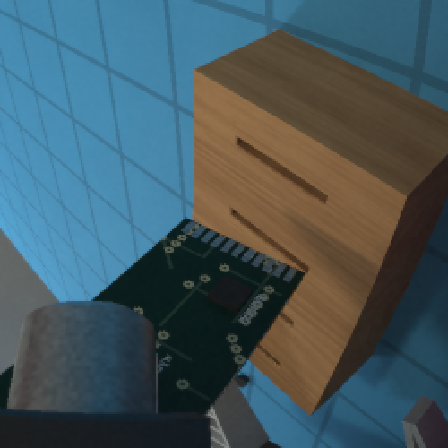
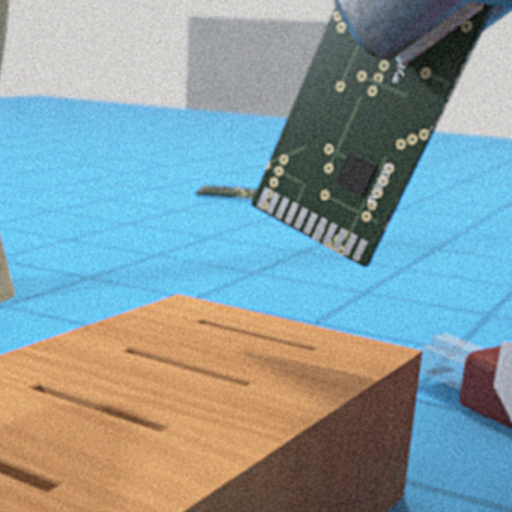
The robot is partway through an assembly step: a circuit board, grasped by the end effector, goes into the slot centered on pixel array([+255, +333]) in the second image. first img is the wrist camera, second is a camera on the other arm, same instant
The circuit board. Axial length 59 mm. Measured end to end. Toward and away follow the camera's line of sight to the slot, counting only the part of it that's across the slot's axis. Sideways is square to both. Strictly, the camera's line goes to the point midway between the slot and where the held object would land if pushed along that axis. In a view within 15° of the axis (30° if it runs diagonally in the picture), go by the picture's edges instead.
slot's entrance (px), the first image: [279, 169]
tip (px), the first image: [243, 247]
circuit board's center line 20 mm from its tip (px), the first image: [182, 315]
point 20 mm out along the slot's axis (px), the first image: [206, 217]
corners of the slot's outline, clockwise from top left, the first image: [236, 137], [326, 196], [324, 204], [236, 145]
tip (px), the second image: [307, 235]
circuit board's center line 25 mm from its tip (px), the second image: [372, 93]
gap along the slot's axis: 19.7 mm
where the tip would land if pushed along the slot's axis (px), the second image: [298, 345]
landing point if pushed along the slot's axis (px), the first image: [314, 194]

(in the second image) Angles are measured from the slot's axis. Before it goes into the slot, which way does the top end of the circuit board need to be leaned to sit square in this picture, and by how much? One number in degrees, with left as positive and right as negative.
20°

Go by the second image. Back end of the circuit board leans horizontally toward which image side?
Right

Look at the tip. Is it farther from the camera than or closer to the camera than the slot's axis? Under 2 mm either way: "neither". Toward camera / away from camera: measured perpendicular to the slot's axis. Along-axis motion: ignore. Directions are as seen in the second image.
closer

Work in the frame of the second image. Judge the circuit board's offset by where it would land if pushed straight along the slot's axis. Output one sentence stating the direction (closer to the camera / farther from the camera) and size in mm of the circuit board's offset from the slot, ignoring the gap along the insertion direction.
The circuit board is 4.9 mm closer to the camera.
